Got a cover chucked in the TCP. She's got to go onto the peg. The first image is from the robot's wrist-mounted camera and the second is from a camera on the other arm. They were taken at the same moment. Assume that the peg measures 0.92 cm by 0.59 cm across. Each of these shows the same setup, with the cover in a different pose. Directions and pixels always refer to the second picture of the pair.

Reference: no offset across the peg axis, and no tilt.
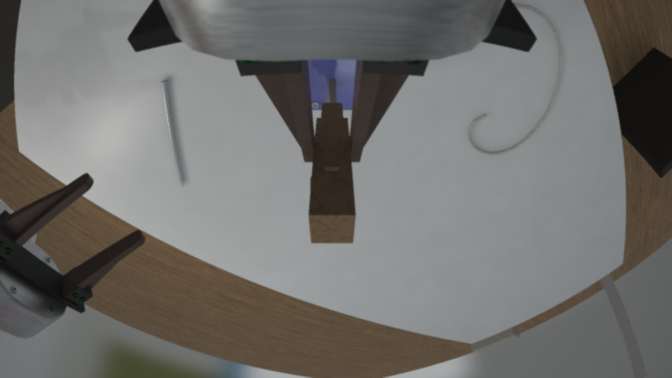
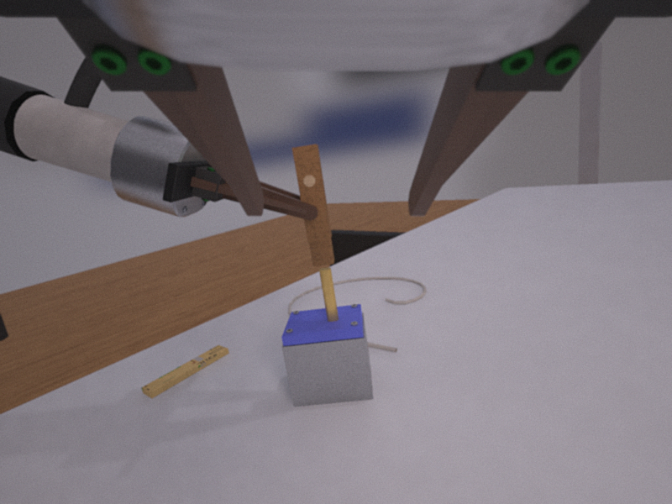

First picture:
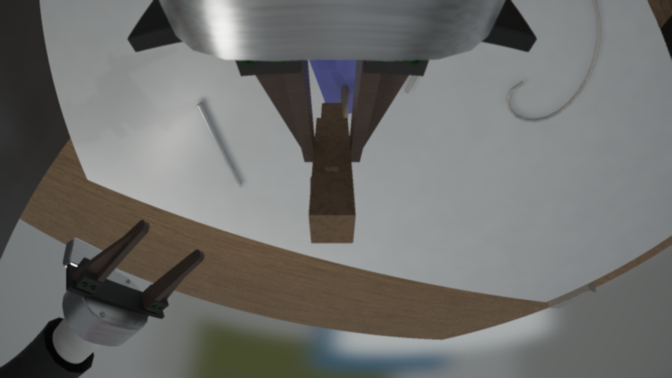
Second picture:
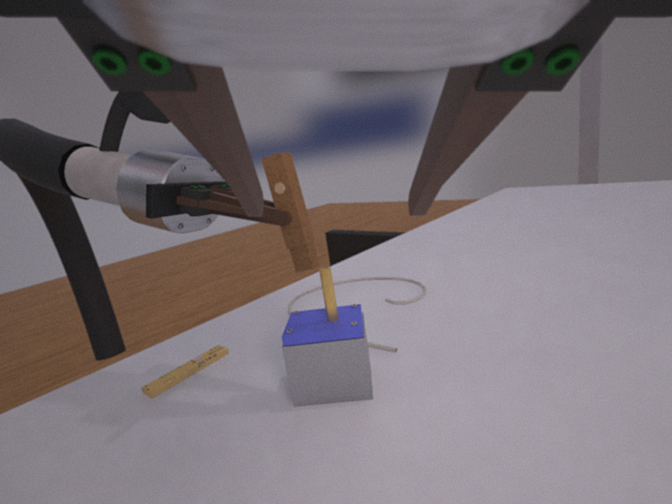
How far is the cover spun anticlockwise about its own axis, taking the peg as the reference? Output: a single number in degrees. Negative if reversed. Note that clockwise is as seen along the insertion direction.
-16
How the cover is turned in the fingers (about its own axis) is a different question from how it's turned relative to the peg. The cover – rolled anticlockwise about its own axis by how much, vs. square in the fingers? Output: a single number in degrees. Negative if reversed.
0
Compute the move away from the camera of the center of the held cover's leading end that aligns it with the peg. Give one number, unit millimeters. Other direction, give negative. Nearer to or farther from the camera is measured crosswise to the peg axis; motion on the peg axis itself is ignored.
0.7
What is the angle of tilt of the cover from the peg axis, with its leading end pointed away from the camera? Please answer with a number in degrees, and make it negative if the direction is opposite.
-8
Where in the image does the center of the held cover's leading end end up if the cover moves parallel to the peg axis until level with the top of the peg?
[308, 272]
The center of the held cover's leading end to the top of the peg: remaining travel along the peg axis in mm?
2.5 mm

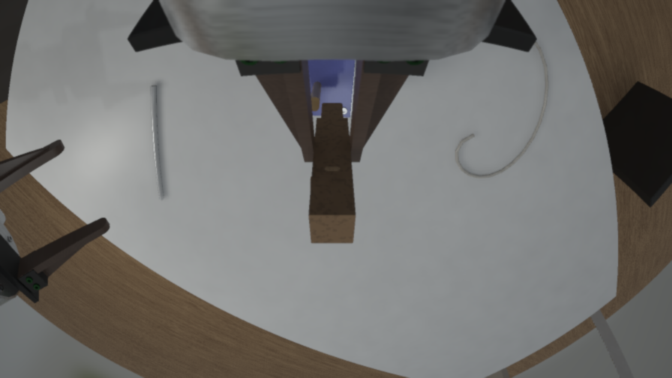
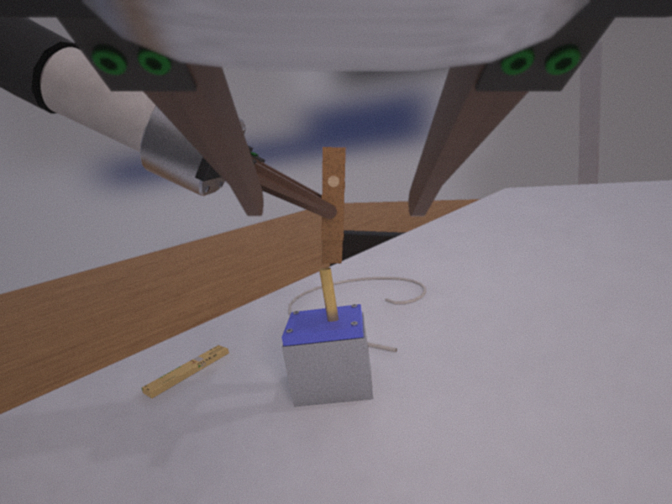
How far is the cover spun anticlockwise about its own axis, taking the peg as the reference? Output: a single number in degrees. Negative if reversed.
3
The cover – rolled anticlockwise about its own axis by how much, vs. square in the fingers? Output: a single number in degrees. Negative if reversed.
0
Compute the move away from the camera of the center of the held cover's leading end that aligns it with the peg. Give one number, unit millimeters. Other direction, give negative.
-10.0
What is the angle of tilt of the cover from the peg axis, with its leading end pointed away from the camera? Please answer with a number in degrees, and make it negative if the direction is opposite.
1
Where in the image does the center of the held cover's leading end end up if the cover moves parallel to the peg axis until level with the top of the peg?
[332, 264]
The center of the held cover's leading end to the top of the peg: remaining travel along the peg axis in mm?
2.3 mm

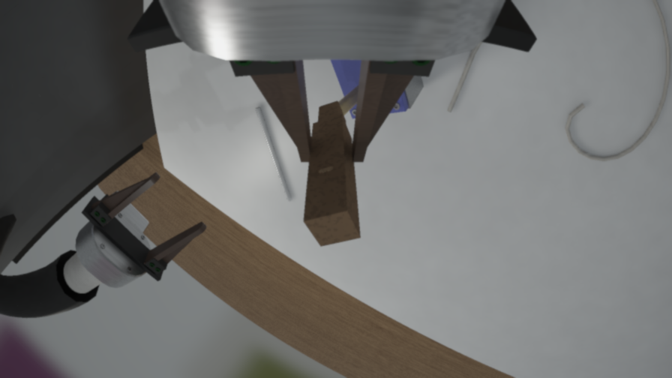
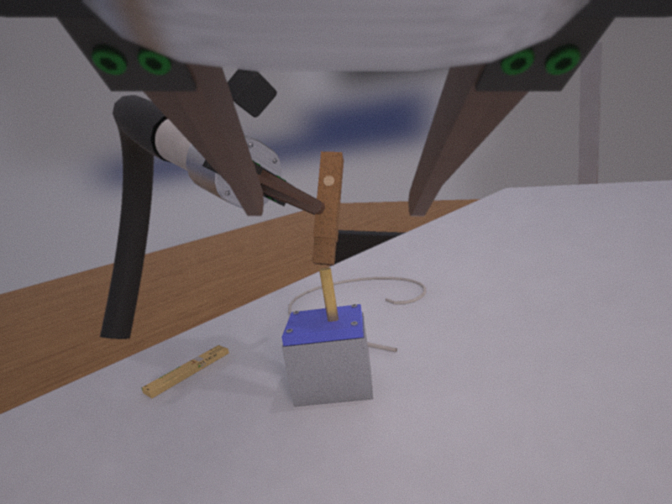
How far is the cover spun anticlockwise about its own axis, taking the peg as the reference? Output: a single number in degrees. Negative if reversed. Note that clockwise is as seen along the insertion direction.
-3
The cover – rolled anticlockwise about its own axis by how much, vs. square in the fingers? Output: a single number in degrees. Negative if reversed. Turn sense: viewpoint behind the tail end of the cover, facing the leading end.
20
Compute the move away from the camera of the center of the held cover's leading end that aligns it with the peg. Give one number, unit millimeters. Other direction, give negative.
1.3
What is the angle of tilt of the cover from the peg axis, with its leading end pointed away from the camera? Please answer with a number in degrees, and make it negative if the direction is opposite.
-23
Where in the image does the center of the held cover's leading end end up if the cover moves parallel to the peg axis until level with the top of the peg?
[324, 269]
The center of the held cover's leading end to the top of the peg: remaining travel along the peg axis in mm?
4.4 mm
